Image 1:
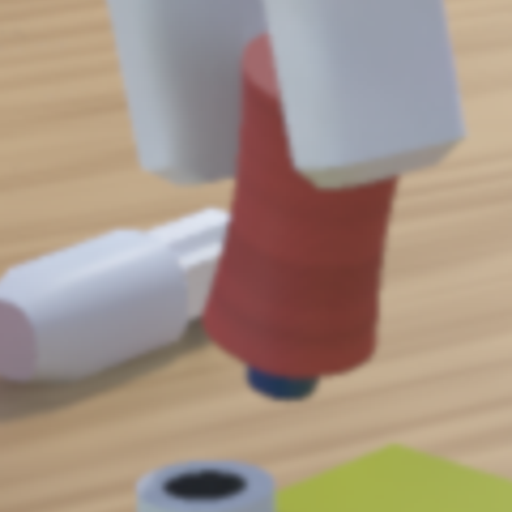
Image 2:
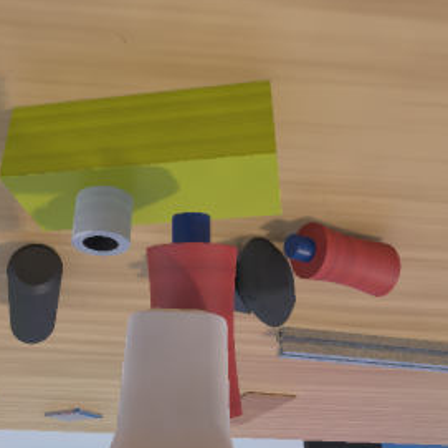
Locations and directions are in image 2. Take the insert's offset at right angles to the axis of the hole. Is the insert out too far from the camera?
No

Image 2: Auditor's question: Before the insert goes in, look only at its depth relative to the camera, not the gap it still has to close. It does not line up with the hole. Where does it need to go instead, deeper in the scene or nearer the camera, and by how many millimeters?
Deeper in the scene, 15.4 mm

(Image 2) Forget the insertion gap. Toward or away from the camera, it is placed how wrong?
Too much toward the camera

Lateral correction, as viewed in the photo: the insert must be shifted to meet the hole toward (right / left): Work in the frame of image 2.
Left

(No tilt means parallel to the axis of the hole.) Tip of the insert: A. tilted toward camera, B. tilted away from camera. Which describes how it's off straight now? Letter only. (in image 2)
A

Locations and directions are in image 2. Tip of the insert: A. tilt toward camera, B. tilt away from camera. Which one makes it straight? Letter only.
B

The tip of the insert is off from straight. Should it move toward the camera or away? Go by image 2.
away

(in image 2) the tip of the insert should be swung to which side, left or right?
right

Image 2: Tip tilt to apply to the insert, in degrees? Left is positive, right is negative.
-2°

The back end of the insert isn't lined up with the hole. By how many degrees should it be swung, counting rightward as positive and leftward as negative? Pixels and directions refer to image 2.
-2°
